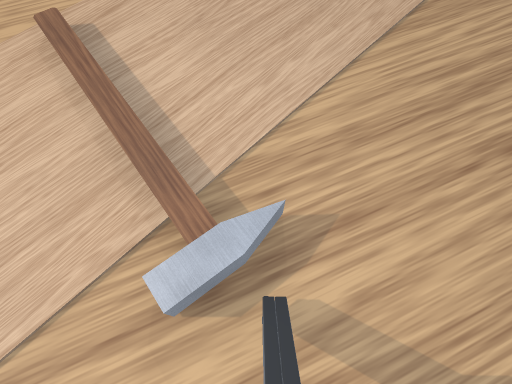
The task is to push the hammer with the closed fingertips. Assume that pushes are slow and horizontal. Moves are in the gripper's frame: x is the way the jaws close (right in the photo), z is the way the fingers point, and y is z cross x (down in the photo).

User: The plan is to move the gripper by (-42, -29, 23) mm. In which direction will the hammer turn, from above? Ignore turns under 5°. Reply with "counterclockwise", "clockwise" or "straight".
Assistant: straight
